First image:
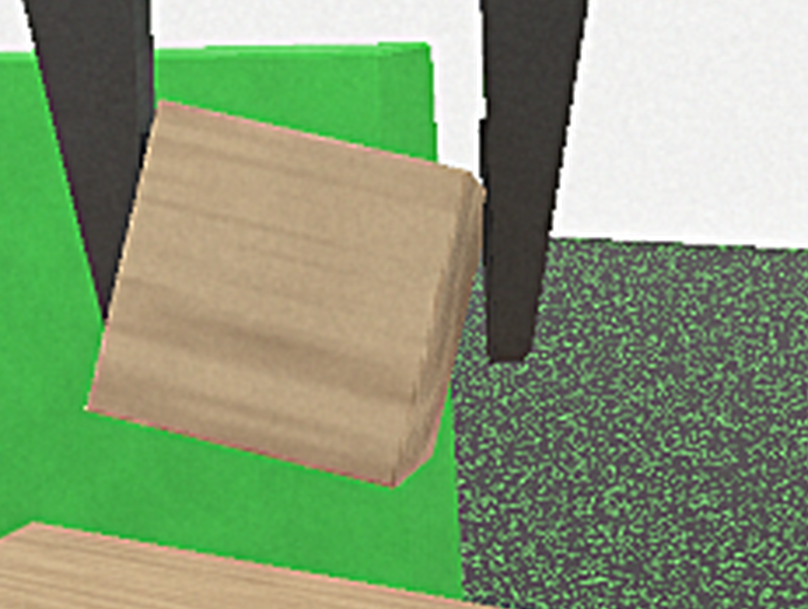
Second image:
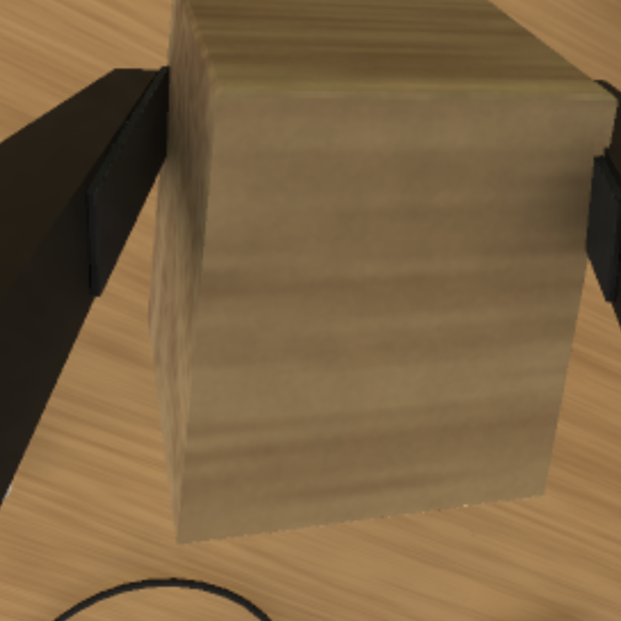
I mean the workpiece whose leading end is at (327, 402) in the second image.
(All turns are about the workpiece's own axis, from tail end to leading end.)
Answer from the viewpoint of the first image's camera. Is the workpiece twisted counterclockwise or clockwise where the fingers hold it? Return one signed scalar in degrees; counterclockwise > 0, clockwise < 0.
-16
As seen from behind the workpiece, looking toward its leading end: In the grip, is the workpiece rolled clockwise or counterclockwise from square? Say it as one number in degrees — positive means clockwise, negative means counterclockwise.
-16
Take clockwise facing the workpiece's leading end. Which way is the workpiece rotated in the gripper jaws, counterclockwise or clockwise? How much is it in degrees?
clockwise, 16 degrees
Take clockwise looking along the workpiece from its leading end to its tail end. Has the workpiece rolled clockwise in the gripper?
yes
